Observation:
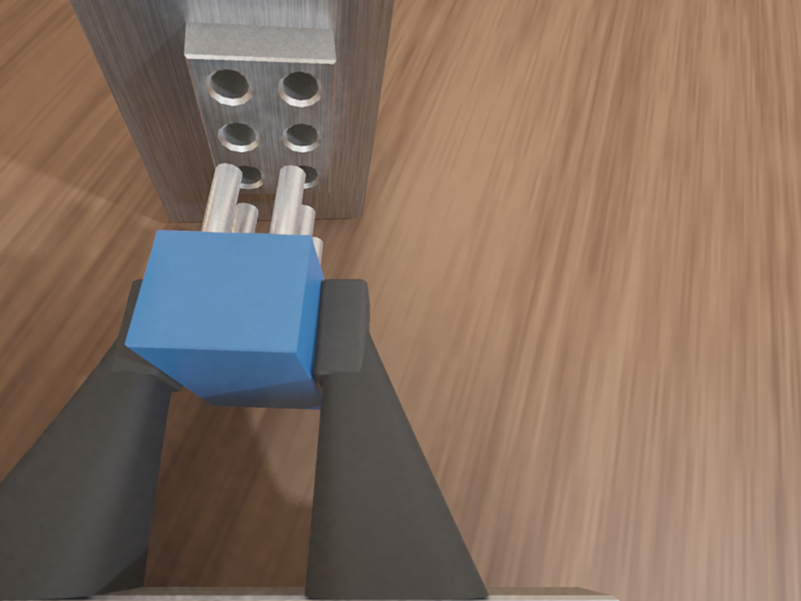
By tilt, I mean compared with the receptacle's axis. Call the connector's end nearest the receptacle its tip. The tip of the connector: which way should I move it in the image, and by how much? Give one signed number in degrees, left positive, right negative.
10°

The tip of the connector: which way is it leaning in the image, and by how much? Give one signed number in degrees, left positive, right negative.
-10°

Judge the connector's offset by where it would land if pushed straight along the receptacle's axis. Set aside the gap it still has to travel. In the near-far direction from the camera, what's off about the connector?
It's too far from the camera.

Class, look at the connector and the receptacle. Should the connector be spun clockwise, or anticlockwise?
clockwise
